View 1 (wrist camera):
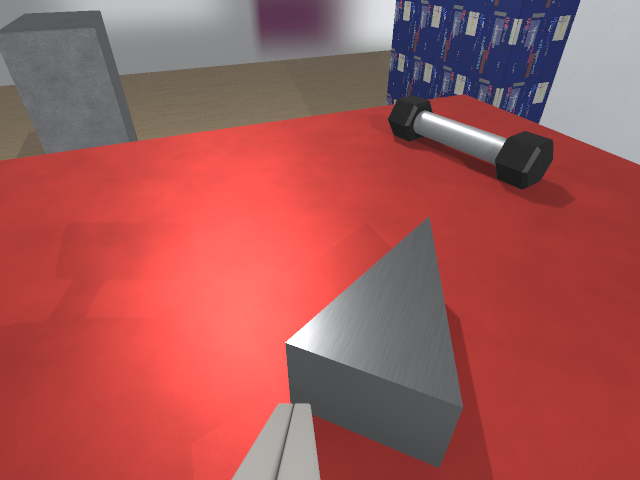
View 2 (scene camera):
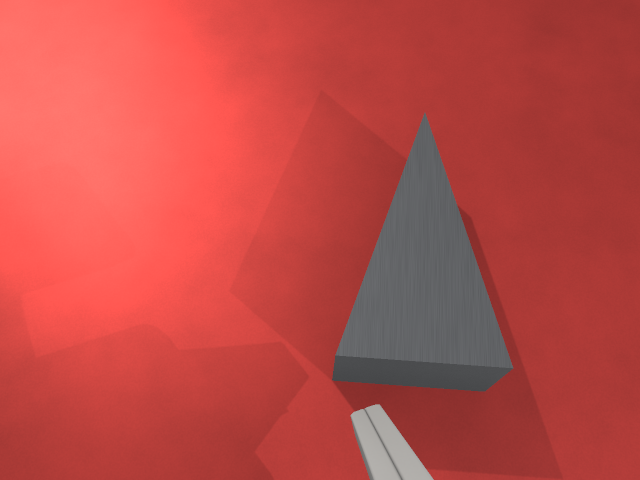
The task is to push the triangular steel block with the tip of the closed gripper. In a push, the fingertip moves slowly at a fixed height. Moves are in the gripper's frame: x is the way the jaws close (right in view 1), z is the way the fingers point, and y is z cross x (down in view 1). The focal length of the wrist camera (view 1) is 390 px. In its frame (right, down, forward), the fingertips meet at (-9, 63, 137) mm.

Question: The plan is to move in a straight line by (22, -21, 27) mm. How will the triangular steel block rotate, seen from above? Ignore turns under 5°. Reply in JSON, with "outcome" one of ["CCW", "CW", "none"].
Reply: {"outcome": "CW"}

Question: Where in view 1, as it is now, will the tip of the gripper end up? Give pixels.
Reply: (351, 340)

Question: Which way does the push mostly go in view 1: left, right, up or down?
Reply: up

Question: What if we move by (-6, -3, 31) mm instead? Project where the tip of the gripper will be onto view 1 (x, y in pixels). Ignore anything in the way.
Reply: (285, 379)

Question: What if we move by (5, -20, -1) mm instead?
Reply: (308, 362)
